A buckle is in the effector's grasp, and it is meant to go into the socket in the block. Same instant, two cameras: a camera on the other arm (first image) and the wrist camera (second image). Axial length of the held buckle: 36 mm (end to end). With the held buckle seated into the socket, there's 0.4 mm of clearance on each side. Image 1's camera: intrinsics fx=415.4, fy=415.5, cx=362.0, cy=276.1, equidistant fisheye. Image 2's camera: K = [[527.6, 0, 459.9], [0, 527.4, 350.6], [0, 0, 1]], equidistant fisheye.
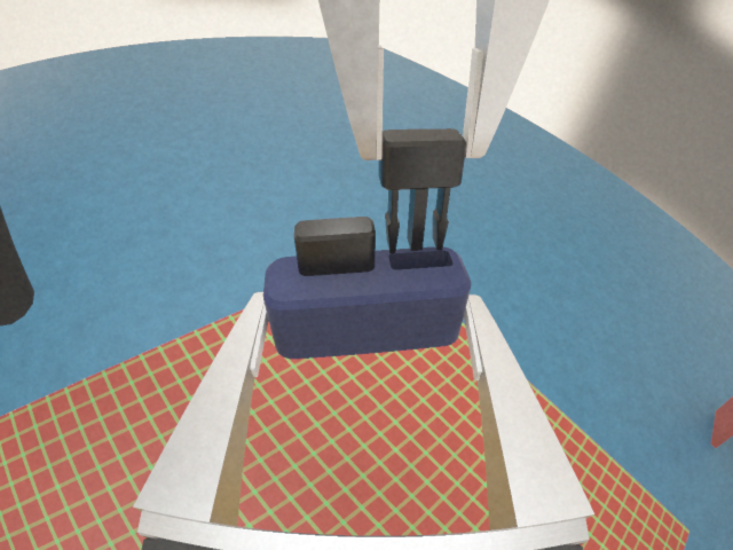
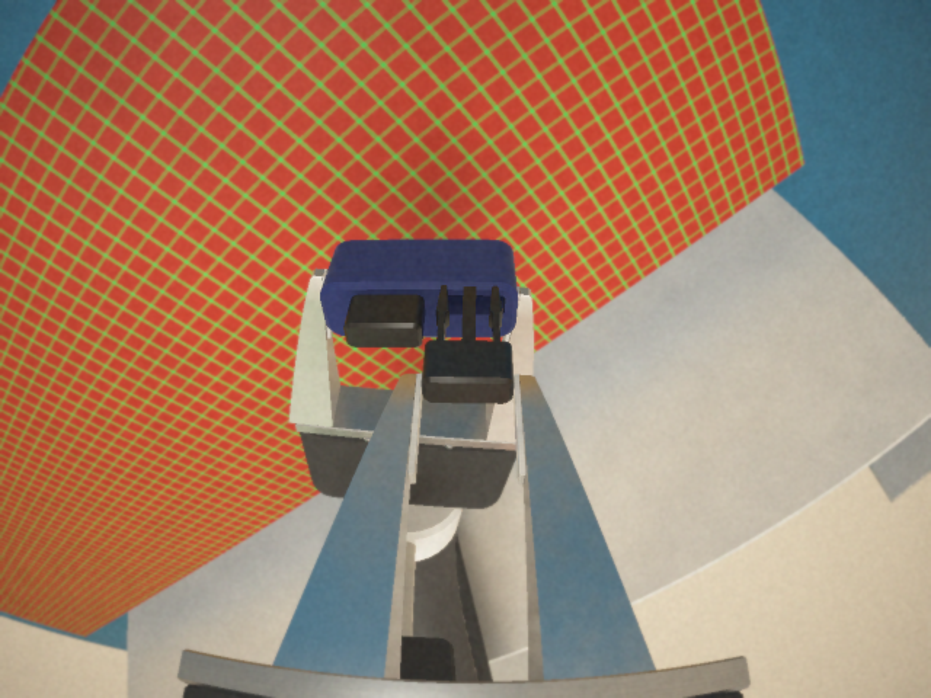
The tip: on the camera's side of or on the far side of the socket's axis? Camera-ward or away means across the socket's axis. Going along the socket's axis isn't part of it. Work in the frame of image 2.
camera's side
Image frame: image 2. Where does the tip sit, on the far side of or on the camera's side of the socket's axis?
camera's side
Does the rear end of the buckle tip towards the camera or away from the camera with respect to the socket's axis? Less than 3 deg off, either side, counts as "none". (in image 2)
none
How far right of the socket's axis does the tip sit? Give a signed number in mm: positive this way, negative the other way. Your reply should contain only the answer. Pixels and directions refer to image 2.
-1
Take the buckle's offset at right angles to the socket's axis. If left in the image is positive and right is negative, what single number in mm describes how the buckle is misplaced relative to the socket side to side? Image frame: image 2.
+1 mm
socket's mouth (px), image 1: [420, 259]
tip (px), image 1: [414, 244]
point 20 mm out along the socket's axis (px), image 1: [427, 202]
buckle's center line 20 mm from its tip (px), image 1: [419, 188]
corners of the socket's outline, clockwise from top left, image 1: [387, 254], [448, 250], [454, 265], [391, 270]
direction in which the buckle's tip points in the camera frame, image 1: [0.01, 0.73, 0.69]
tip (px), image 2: [469, 294]
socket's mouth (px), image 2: [473, 305]
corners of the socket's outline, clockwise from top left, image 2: [440, 295], [505, 295], [504, 315], [441, 314]
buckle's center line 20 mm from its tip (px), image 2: [468, 344]
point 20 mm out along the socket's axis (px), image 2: [473, 353]
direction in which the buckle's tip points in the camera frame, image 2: [0.03, -0.72, 0.69]
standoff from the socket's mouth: 2 mm
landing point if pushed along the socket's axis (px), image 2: [469, 291]
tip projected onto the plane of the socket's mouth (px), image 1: [414, 248]
